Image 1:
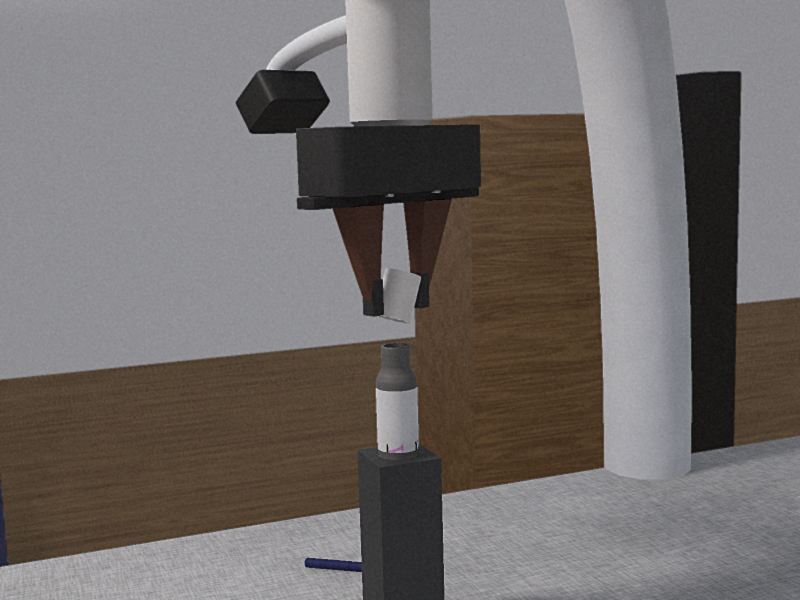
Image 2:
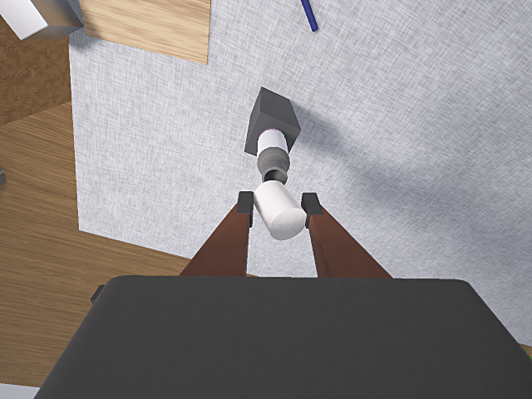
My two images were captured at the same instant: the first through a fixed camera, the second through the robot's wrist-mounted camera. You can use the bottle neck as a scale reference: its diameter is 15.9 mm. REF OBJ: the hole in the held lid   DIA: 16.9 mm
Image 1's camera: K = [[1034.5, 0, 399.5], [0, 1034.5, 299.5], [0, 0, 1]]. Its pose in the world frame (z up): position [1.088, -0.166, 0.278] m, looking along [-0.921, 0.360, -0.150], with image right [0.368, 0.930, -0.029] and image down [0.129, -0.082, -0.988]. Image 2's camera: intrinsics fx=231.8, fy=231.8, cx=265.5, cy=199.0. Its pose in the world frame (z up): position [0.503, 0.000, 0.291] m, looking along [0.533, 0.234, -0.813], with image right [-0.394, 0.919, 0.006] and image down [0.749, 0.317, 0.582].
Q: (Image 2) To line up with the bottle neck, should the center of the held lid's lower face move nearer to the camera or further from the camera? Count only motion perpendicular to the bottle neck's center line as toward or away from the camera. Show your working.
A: Image 2: leading end at [269, 195], bottle neck at [274, 178]
Image 1: leading end at [392, 319], bottle neck at [395, 345]
Let g be the gap along the axis, d the offset away from image 2's camera, and s the offset to the right in image 2
s ≈ -3.7 mm
In image 2 it looks 9.1 mm out along the axis: 0.51 g + 0.86 d + 0.02 s = 9.1
In image 1 it looks 14.1 mm out along the axis: 0.98 g - 0.13 d + 0.14 s = 14.1
Solving: g = 15.1 mm, d = 1.7 mm
Final answer: Nearer

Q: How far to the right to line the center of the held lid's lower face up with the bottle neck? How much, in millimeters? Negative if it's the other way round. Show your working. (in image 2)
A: Leading end at [269, 195], bottle neck at [274, 178]
Gap along the axis ≈ 15.2 mm
Pushed straight on, it lands at [268, 181]
Its miss has a component of 6.0 px to the left
Scale that way ≈ 1.62 px/mm
Offset = 6.0 / 1.62 = 3.7 mm
Final answer: +3.7

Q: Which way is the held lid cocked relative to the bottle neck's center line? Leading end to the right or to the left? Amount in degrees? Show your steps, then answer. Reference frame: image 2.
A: Leading end at [269, 195]
20 mm back along its center line: [283, 217]
If it were straight, that would be at [269, 218]
The difference has a component of 13.8 px to the right
At about 2.01 px/mm, that's 13.8 / 2.01 = 6.9 mm
Its back end leans asin(6.9 / 20) = 20° that way, so its leading end points to the left
Final answer: Left, 20°

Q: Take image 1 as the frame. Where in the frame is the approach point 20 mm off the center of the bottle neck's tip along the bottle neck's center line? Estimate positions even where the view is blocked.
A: [394, 309]

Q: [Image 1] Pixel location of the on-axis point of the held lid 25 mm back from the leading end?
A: [402, 274]

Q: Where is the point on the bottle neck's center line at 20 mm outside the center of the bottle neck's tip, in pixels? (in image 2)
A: [275, 197]

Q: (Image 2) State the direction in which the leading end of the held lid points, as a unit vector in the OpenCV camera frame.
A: [-0.35, -0.56, 0.75]

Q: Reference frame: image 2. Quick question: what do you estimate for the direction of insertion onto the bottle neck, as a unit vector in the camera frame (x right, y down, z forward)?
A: [-0.01, -0.58, 0.81]

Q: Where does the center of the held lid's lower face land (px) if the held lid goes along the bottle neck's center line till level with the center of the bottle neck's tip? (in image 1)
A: [393, 346]

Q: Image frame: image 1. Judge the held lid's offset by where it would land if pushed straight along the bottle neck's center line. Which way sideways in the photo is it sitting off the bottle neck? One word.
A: left

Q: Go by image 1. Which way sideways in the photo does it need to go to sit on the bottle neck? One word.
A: right
